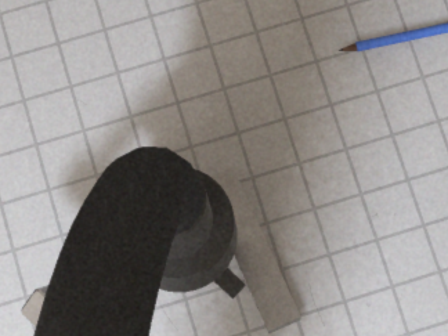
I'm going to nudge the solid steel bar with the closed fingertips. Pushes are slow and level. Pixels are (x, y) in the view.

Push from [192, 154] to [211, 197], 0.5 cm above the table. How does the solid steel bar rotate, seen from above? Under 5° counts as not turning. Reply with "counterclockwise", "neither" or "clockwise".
neither
